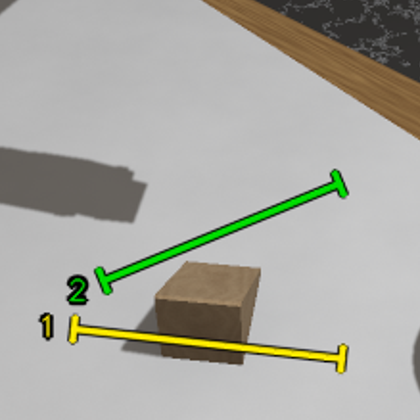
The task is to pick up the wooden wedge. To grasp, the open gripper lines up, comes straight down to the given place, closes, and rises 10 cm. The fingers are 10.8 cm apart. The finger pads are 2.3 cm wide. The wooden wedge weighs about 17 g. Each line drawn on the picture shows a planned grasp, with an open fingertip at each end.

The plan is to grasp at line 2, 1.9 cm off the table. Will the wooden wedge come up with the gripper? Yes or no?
No
